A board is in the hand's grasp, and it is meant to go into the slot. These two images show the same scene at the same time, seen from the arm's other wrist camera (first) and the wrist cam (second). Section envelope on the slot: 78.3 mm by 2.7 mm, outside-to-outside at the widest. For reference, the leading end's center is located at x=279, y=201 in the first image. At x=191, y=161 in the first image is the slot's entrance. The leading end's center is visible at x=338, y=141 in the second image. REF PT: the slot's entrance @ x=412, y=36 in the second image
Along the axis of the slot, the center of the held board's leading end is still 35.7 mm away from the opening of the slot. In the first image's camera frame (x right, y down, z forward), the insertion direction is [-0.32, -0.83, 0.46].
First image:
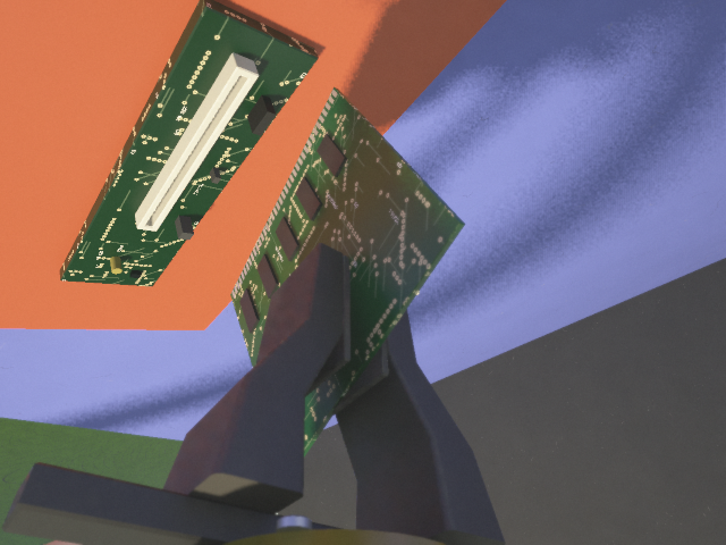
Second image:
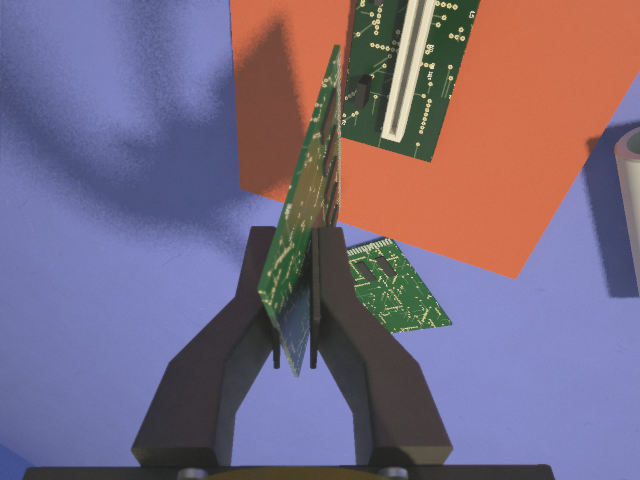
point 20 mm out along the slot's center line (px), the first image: x=201, y=205
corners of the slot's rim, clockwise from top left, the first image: x=239, y=78, x=247, y=81, x=153, y=226, x=146, y=225
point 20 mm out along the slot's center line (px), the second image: x=397, y=59
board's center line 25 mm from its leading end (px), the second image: x=321, y=204
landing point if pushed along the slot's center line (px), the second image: x=370, y=95
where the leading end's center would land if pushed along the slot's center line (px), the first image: x=252, y=120
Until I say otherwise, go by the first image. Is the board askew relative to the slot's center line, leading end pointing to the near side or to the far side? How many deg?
19° to the far side
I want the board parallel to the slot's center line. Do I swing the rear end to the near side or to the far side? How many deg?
19° to the far side
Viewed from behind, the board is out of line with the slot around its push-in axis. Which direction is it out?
Counterclockwise
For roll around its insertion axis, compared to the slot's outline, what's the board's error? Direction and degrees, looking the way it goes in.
Counterclockwise 2°
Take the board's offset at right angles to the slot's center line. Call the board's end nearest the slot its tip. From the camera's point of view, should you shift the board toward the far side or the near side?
The far side
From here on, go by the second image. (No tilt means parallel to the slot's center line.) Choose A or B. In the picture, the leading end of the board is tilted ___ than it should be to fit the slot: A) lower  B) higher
B
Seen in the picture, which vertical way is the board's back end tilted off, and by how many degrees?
Down, 18°
